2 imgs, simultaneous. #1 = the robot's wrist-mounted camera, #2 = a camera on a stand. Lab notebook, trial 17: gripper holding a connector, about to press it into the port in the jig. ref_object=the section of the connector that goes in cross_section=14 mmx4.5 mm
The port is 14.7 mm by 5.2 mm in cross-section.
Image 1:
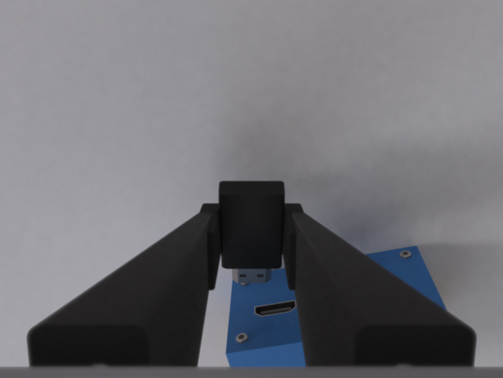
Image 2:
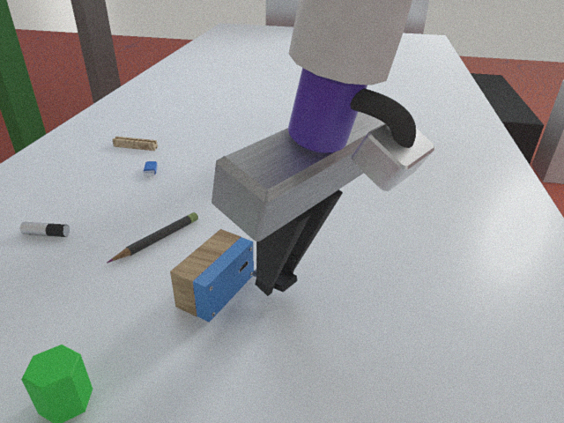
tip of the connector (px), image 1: [251, 279]
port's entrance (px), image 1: [275, 308]
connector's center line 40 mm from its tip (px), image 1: [251, 193]
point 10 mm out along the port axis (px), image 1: [269, 286]
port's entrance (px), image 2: [243, 266]
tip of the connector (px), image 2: [257, 270]
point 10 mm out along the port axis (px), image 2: [252, 269]
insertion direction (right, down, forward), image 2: [-0.87, -0.28, 0.40]
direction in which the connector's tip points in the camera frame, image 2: [-0.73, -0.20, 0.66]
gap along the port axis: 11.5 mm
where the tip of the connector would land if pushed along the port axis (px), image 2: [247, 266]
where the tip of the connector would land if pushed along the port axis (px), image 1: [258, 303]

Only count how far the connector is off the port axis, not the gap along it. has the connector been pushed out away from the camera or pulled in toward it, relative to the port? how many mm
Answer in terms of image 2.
pushed out away from the camera, 7.5 mm

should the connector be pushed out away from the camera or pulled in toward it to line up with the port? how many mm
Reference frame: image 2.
pulled in toward the camera, 7.5 mm

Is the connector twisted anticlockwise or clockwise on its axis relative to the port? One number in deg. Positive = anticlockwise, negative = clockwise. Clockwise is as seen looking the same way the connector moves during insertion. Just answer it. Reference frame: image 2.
0

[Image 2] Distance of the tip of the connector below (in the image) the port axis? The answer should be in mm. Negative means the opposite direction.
-1.5

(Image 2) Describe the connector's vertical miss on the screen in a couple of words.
Too far up

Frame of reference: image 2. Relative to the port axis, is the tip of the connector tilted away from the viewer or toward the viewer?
away

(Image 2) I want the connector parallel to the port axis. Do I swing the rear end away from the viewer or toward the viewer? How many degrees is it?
away, 18 degrees
